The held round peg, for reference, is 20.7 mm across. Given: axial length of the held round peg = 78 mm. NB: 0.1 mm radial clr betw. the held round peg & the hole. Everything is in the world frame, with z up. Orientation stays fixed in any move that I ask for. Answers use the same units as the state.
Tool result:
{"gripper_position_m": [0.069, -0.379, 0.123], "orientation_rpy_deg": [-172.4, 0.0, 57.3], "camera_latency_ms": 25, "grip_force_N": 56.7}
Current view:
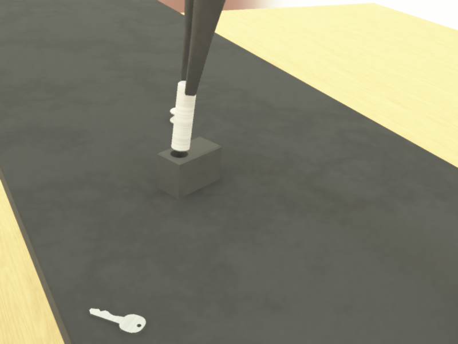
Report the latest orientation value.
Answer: [-172.4, 0.0, 57.3]
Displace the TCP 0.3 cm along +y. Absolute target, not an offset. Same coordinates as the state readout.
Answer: [0.069, -0.376, 0.123]
